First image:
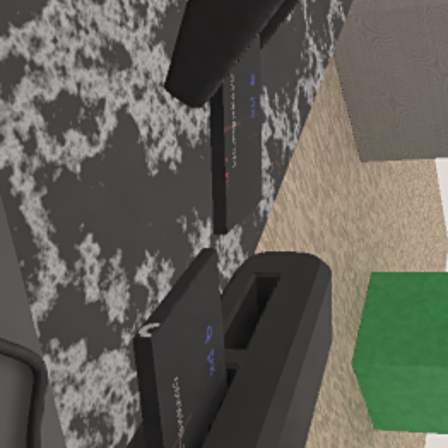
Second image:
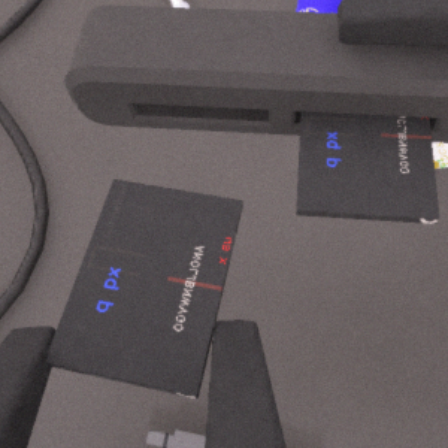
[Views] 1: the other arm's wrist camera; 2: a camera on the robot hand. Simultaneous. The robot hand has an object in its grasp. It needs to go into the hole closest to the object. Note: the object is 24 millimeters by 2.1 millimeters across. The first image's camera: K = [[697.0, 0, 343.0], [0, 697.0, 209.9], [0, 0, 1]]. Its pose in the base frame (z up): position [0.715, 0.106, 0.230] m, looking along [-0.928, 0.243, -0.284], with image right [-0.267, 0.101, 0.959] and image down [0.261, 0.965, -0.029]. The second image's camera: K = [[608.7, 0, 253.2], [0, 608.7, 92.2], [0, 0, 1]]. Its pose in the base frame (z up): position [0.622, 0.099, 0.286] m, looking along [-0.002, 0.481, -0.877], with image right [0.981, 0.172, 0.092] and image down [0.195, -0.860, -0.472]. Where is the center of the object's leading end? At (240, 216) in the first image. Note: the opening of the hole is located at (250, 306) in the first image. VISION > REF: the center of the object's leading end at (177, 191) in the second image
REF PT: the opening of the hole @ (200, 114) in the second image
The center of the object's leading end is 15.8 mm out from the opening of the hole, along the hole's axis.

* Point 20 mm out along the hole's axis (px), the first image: (244, 196)
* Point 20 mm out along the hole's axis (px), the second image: (184, 210)
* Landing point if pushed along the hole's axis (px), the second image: (190, 118)
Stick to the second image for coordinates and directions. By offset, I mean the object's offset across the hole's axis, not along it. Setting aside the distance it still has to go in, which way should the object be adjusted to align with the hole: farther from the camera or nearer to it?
Nearer
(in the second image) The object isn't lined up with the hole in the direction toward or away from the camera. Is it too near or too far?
Too far
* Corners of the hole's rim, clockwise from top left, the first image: (256, 273), (278, 274), (244, 347), (216, 345)
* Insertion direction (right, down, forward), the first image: [0.01, 0.94, 0.34]
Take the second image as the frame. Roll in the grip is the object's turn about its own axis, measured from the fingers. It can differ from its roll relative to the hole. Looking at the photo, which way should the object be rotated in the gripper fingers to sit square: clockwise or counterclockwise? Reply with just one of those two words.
clockwise
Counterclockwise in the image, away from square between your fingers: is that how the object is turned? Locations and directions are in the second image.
Yes
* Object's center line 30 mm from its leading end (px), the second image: (124, 367)
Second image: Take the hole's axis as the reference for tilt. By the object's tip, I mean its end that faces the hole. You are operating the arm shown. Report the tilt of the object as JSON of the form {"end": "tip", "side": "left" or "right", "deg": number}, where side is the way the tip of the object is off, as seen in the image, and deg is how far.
{"end": "tip", "side": "right", "deg": 6.6}
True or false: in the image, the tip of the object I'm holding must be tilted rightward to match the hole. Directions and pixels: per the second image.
False
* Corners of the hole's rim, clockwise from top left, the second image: (131, 105), (268, 111), (268, 124), (135, 117)
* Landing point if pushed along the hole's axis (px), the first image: (245, 300)
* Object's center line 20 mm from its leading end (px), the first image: (237, 95)
